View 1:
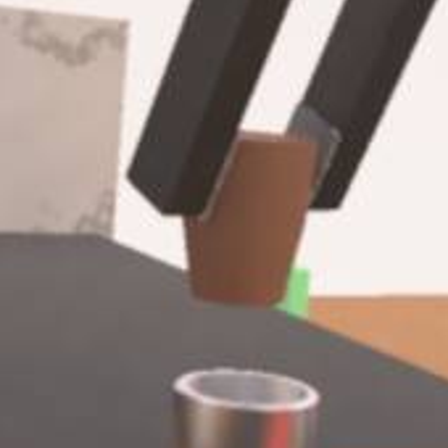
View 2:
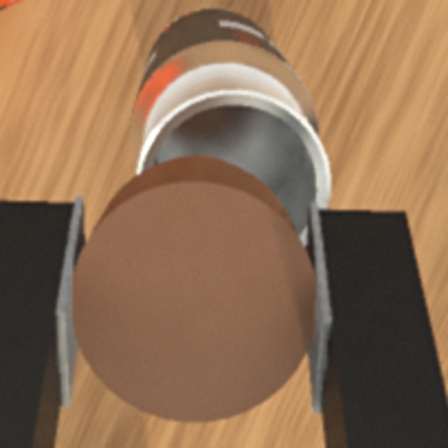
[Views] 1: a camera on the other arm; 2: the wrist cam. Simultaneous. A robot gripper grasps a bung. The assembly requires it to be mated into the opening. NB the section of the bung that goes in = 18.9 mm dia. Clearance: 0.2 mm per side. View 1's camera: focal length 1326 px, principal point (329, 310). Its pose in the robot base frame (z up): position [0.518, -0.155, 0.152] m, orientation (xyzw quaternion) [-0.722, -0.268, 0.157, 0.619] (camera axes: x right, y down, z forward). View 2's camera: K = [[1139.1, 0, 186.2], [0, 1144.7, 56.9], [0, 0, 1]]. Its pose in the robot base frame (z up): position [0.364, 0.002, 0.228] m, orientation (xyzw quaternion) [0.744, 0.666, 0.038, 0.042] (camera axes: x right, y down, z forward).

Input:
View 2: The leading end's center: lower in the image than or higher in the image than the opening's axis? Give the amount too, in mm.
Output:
0.3 mm lower
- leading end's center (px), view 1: (237, 296)
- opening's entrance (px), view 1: (247, 388)
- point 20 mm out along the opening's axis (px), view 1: (259, 262)
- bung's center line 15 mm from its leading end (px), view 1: (245, 198)
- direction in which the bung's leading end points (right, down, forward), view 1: [-0.10, 0.98, 0.20]
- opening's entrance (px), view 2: (233, 187)
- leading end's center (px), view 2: (195, 224)
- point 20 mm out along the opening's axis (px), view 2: (242, 234)
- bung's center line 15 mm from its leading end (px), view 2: (194, 268)
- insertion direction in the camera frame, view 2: [0.00, -0.11, 0.99]
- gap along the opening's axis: 15.0 mm
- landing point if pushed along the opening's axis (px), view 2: (194, 190)
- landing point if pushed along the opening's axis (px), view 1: (228, 391)
